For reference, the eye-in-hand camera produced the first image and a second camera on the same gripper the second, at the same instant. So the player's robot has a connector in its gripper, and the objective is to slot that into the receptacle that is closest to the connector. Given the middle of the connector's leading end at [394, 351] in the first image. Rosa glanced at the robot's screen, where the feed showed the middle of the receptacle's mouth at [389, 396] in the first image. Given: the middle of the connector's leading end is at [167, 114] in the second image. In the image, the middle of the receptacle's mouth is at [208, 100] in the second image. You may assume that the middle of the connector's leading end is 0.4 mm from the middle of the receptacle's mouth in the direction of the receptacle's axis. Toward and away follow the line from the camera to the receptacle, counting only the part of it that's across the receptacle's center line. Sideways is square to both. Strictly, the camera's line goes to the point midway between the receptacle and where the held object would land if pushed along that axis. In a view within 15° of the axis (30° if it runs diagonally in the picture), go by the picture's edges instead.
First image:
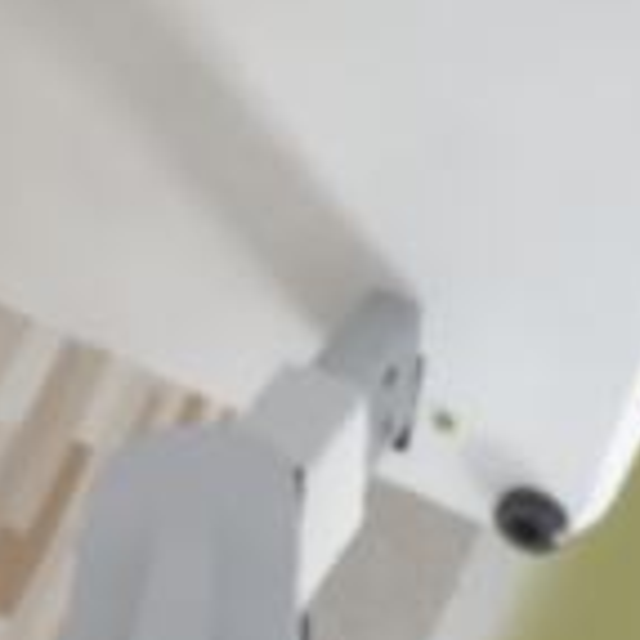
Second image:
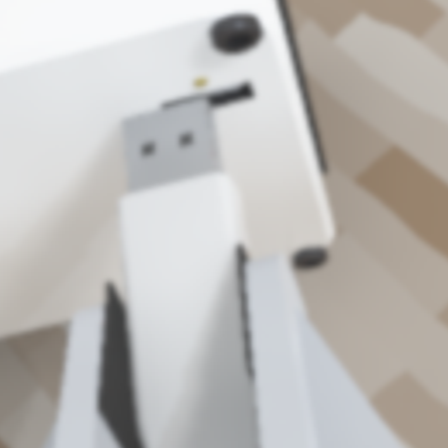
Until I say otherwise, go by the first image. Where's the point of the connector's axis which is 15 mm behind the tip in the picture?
[306, 467]

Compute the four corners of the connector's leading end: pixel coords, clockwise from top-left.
[372, 283], [424, 301], [414, 414], [366, 396]

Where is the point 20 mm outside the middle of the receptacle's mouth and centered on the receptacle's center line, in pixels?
[275, 561]

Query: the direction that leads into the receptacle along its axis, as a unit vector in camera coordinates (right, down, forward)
[0.46, -0.70, 0.54]

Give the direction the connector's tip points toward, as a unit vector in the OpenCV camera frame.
[0.46, -0.67, 0.58]

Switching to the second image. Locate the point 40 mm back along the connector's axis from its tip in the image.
[205, 414]

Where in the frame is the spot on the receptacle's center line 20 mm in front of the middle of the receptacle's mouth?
[237, 235]

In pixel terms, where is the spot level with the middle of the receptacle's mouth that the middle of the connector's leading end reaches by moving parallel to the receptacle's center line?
[167, 111]

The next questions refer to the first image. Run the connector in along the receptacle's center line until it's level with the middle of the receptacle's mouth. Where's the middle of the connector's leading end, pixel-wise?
[396, 348]

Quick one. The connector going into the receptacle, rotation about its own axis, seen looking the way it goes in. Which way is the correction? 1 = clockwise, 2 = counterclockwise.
1

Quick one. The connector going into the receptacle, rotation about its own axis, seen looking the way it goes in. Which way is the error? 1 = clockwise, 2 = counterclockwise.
2

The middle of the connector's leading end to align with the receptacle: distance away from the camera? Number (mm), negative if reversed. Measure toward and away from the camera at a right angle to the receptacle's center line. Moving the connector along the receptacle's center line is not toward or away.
6

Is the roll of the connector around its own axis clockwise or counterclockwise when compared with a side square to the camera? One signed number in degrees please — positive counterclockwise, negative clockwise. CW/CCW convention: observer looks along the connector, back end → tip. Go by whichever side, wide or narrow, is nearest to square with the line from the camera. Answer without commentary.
25

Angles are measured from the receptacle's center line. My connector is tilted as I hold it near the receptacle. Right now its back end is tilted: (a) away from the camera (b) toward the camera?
b

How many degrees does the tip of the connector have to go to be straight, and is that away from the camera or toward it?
3°, toward the camera
